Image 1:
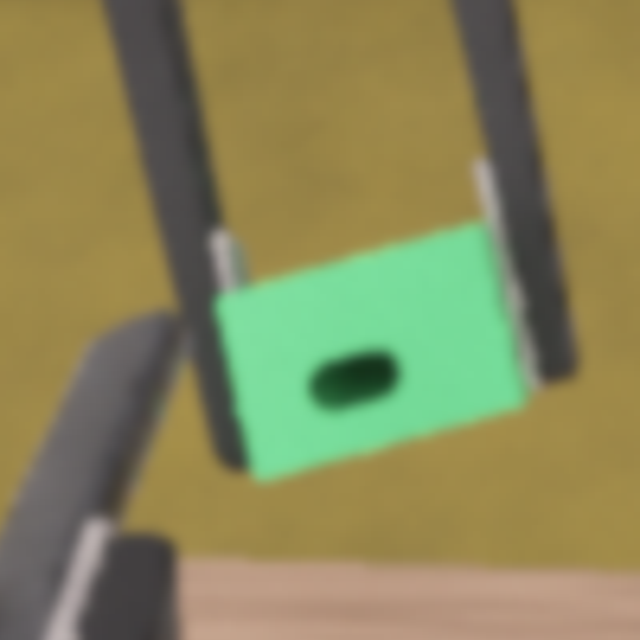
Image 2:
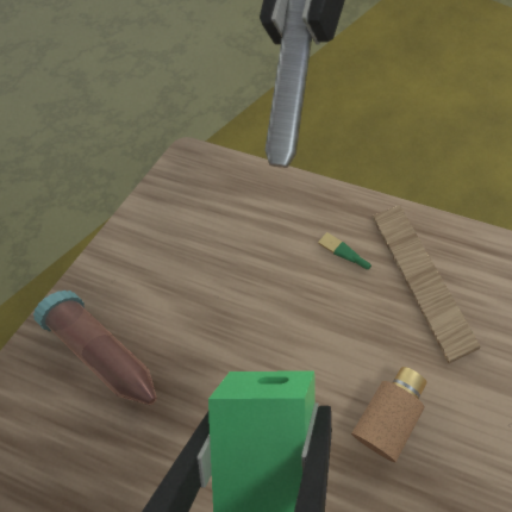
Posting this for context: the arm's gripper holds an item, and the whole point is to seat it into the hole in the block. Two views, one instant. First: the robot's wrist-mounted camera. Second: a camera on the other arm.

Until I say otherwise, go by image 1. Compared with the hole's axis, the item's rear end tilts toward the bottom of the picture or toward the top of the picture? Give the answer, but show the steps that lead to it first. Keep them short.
Leading end at (147, 328)
30 mm back along its center line: (65, 516)
If it were straight, that would be at (62, 357)
The difference has a component of 161.9 px toward the bottom of the picture
At about 15.47 px/mm, that's 161.9 / 15.47 = 10.5 mm
Its rear end leans asin(10.5 / 30) = 20° that way, so its leading end points toward the top of the picture
Answer: down
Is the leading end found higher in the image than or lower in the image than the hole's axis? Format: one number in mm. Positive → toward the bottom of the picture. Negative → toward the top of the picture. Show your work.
Leading end at (147, 328), hole at (354, 380)
Gap along the axis ≈ 68.9 mm
Pushed straight in, it lands at (274, 286)
Its miss has a component of 94.0 px toward the top of the picture
Scale that way ≈ 9.96 px/mm
Offset = 94.0 / 9.96 = 9.4 mm
Answer: -9.4
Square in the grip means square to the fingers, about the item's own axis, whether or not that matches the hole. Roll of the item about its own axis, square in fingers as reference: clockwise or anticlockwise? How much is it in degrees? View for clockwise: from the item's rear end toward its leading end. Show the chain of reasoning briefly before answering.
Across its leading end, its midline runs from (116, 339) to (178, 317)
Square in the fingers, that would run from (114, 328) to (180, 328)
So it's rolled about 20° anticlockwise
Answer: 20 degrees anticlockwise
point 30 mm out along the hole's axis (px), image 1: (317, 407)
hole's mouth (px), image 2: (273, 380)
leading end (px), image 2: (278, 165)
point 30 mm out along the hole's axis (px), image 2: (270, 289)
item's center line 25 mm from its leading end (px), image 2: (290, 85)
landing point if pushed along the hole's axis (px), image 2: (284, 396)
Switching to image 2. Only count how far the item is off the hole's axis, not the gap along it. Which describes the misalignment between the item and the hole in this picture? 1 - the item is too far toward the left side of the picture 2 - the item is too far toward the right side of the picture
2
